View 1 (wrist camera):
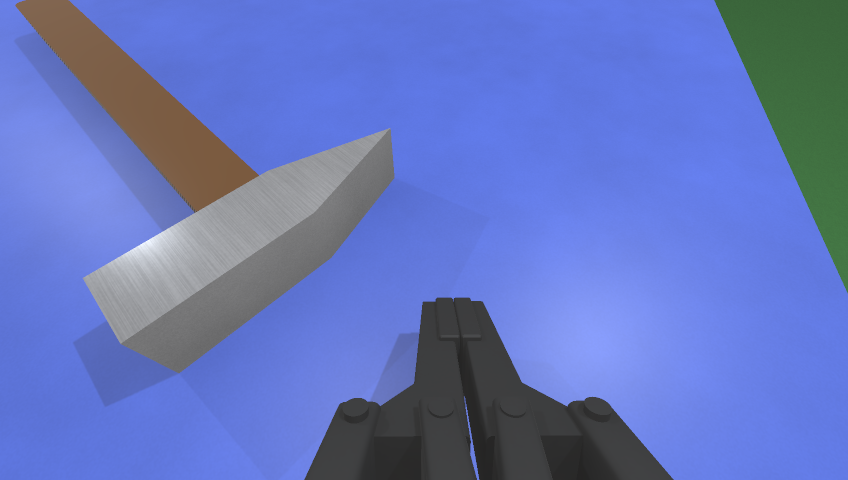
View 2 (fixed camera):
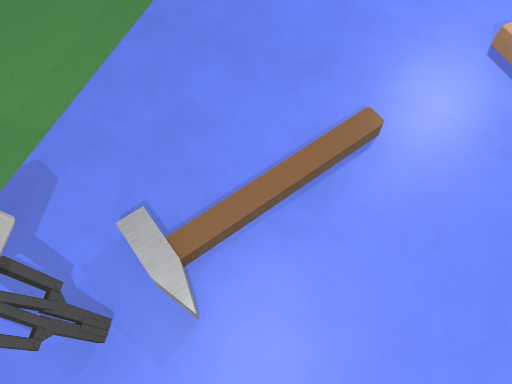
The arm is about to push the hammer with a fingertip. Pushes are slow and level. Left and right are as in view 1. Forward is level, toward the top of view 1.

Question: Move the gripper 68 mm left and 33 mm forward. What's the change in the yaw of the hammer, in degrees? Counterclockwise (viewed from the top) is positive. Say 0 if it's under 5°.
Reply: 0
